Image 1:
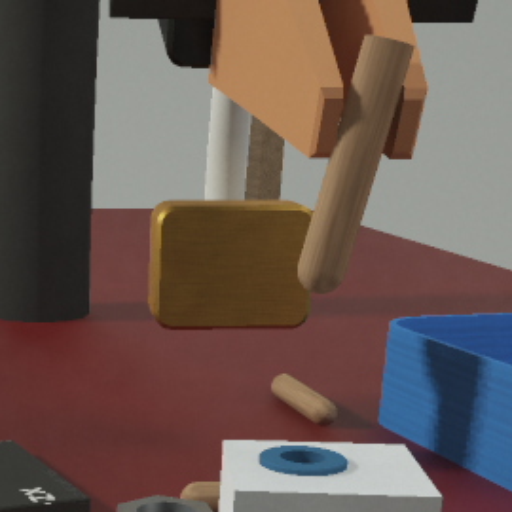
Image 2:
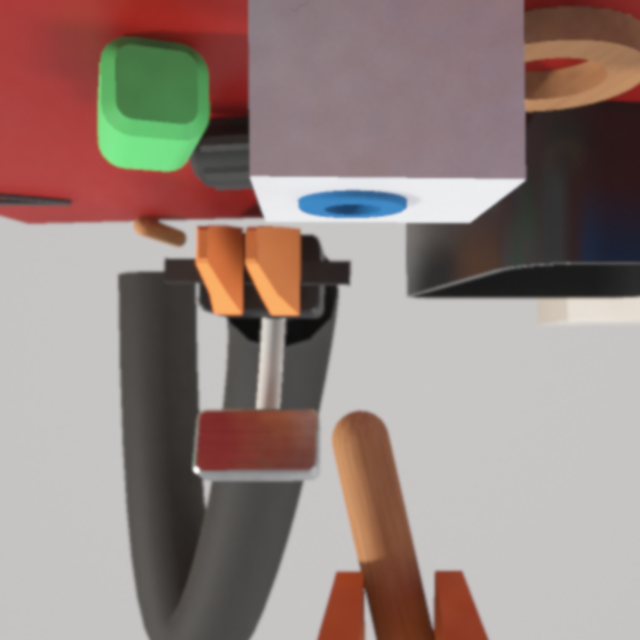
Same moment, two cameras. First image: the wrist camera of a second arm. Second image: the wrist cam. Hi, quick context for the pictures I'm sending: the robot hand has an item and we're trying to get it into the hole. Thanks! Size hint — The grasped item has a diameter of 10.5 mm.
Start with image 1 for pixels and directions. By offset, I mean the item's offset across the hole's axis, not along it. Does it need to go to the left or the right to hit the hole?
right

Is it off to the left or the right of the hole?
left

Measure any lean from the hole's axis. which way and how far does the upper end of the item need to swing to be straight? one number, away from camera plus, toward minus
-3°

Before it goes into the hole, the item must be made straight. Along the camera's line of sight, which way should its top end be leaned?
Toward the camera

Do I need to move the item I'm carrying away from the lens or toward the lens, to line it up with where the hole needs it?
I need to move it toward the lens.

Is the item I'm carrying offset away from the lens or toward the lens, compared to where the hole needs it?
It's offset away from the lens.

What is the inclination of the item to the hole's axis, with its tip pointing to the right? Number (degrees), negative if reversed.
-12

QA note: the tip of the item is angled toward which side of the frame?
Left
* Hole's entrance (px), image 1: [303, 456]
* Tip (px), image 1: [314, 292]
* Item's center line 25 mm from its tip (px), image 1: [348, 177]
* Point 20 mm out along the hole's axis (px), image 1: [310, 371]
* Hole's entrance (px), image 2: [352, 209]
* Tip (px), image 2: [354, 411]
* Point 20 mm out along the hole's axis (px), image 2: [354, 317]
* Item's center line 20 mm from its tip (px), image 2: [378, 519]
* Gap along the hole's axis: 0.0370 m
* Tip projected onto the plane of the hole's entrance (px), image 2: [352, 206]
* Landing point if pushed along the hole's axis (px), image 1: [300, 453]
